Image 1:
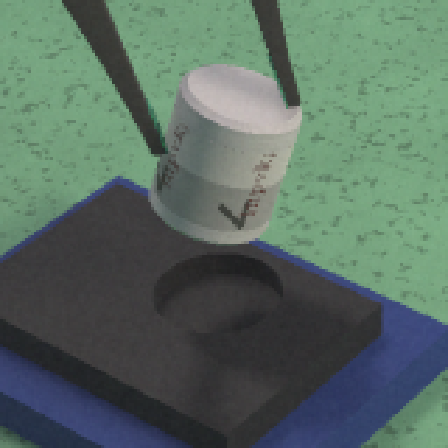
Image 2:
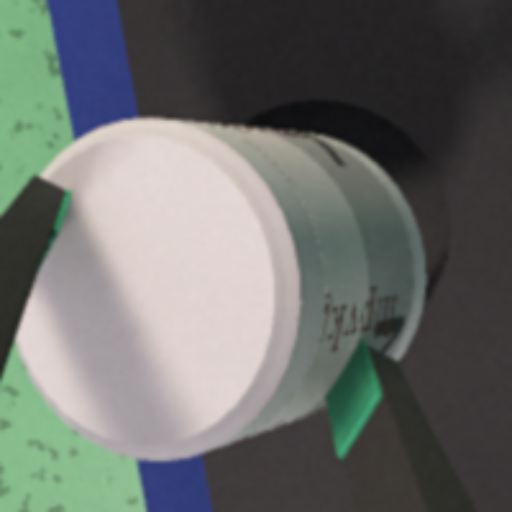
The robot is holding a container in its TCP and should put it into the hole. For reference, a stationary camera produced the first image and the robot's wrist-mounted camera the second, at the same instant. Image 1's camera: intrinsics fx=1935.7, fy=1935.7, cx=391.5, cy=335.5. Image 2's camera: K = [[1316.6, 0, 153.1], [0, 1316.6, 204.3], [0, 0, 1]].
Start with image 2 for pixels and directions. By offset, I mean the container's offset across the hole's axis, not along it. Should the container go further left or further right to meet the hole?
left
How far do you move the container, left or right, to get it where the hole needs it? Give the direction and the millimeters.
1.3 mm left
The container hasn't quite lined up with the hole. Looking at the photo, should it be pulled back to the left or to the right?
It should be pulled back to the left.
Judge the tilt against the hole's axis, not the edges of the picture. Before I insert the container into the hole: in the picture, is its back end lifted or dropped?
Lifted
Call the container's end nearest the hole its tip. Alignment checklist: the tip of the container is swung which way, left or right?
right
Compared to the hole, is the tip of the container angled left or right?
Right.
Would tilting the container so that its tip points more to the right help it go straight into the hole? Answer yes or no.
no
